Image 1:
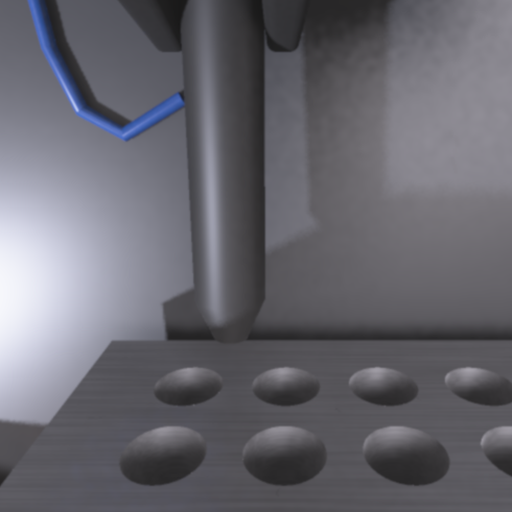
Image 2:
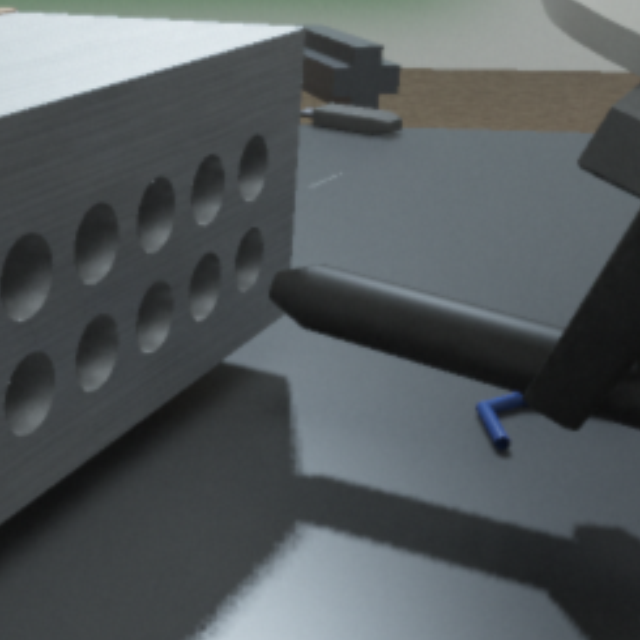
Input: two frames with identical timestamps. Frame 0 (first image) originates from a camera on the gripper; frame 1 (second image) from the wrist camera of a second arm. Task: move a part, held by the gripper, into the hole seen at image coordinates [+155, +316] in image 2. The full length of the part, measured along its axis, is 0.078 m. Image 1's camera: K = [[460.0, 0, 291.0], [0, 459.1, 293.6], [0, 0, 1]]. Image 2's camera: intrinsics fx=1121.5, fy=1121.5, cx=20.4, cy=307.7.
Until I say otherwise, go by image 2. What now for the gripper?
Swing the part's rear end 5° up in the image, pivoting on its tip. Shift the part 8.5 mm down in the image and 23.2 mm towards the camera. Then slide it straight in.
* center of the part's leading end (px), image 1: (231, 337)
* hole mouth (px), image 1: (383, 385)
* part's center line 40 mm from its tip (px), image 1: (224, 59)
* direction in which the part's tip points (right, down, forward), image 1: [-0.02, 0.95, 0.30]
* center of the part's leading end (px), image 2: (276, 286)
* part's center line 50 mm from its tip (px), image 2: (607, 379)
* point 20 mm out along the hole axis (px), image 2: (279, 344)
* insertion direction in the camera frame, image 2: [-0.80, -0.19, 0.56]
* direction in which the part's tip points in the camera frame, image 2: [-0.79, -0.27, 0.55]
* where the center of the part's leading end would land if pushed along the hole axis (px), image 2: (229, 277)
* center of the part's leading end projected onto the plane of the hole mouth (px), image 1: (233, 381)
